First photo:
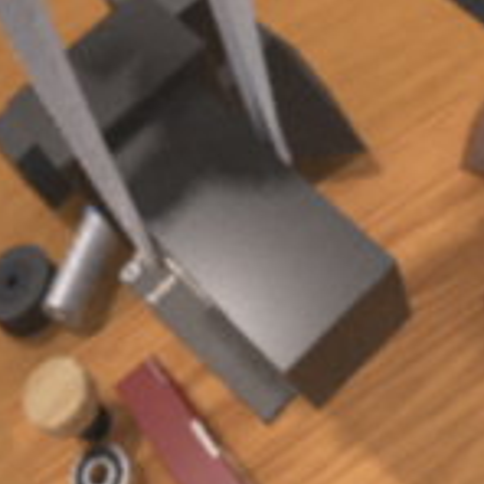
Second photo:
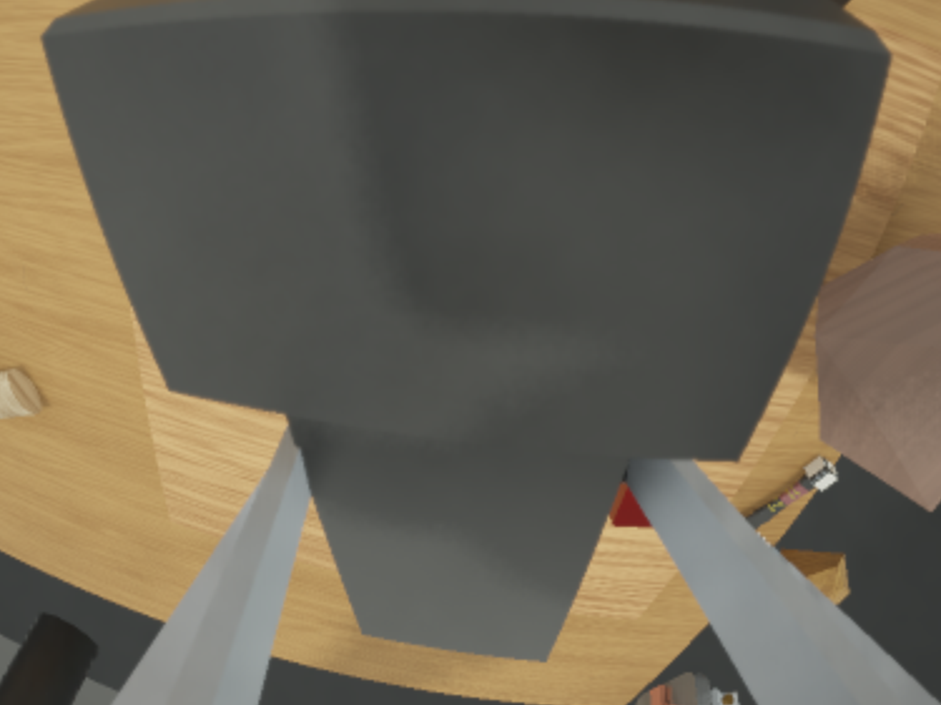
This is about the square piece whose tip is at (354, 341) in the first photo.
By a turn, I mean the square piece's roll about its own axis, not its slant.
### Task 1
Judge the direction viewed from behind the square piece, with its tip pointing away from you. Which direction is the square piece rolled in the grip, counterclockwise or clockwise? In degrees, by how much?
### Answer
clockwise, 13°

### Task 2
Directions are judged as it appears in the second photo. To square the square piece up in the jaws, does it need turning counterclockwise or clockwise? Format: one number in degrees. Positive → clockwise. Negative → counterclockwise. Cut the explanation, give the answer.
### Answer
-13
